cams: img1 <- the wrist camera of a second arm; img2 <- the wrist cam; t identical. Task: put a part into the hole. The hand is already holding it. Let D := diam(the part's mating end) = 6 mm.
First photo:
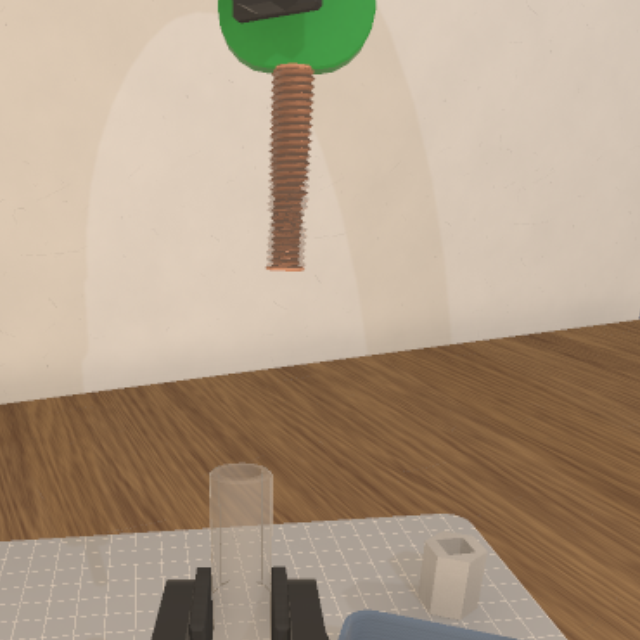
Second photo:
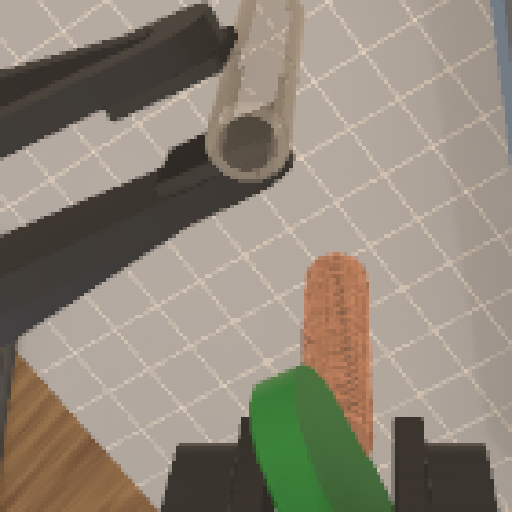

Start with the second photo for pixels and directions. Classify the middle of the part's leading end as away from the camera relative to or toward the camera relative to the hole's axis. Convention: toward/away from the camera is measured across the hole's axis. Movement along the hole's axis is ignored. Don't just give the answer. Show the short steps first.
The second photo: tip at (336, 280), hole at (247, 143)
The first photo: tip at (285, 270), hole at (240, 471)
Let g be the gap along the axis, d the offset away from the second photo's camera, and s the offset to the right in the second photo
s ≈ 10.2 mm
In the second photo it looks 10.8 mm out along the axis: 0.37 g + 0.93 d - 0.08 s = 10.8
In the first photo it looks 29.3 mm out along the axis: 0.95 g - 0.18 d + 0.25 s = 29.3
Solving: g = 28.4 mm, d = 1.2 mm
Final answer: Away
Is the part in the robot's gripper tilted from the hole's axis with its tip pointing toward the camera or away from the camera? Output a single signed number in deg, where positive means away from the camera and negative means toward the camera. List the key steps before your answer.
If it were straight, the part would be seen about 26° from end-on
It's seen about 29° from end-on
Its back end leans 29 - 26 = 3° away from the camera, so its tip points toward the camera
Final answer: -3
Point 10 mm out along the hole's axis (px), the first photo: (239, 405)
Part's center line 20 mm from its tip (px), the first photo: (291, 119)
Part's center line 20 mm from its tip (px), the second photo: (335, 400)
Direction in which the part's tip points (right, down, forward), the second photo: [0.01, -0.42, 0.91]
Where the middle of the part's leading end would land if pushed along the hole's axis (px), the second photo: (340, 164)
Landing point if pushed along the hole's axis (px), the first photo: (283, 456)
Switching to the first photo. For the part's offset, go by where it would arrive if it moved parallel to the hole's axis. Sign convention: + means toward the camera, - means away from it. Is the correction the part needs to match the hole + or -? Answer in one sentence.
The correction is +.
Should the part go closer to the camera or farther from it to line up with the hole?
Closer
